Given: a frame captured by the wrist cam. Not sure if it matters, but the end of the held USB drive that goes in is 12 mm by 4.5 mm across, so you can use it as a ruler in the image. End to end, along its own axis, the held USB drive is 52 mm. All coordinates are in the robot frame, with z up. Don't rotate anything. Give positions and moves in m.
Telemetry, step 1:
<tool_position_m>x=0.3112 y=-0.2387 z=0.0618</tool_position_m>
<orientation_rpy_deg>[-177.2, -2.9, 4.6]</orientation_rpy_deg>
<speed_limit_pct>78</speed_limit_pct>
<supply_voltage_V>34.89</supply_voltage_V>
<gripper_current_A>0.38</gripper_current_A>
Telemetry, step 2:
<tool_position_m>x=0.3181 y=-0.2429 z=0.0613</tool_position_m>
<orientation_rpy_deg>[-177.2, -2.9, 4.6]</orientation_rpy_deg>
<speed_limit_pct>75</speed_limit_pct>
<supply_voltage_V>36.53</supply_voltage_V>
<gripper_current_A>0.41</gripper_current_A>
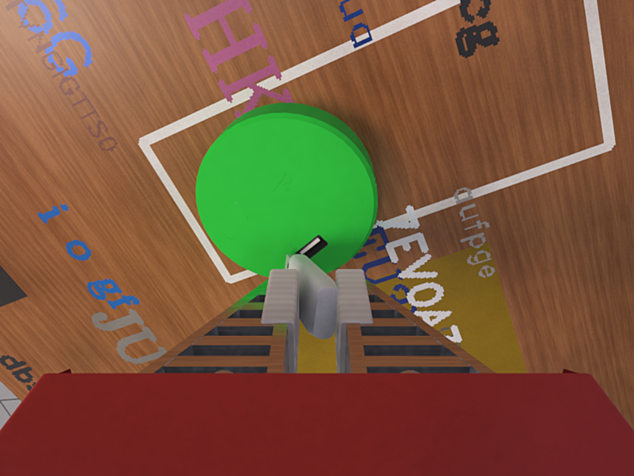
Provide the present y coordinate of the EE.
-0.2429 m
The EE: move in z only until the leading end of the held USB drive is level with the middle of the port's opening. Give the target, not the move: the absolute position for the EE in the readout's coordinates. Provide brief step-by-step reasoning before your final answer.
Now at x=0.3181 y=-0.2429 z=0.0613
Move by x=0.0000 y=0.0000 z=-0.0042
x: 0.3181 + 0.0000 = 0.3181
y: -0.2429 + 0.0000 = -0.2429
z: 0.0613 - 0.0042 = 0.0571
Final answer: x=0.3181 y=-0.2429 z=0.0571
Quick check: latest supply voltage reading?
36.53 V
